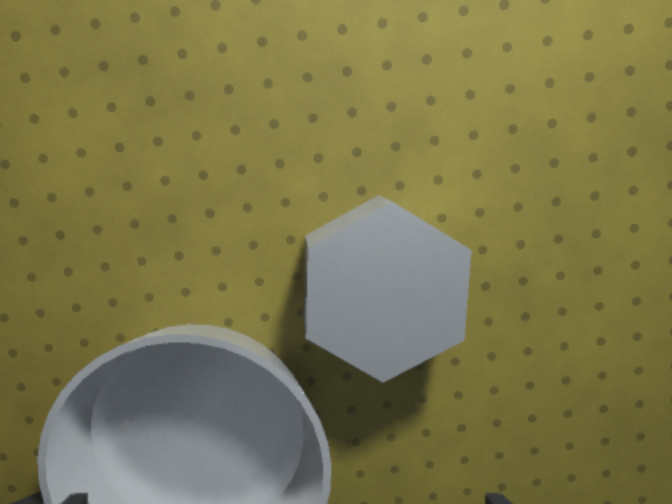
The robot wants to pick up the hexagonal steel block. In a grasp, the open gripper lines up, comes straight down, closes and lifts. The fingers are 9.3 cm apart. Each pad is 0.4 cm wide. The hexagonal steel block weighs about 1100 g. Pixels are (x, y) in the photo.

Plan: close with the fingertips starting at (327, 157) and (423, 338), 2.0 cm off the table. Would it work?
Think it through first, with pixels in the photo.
Way in: a finger hits the hexagonal steel block at (436, 348).
Answer: No.
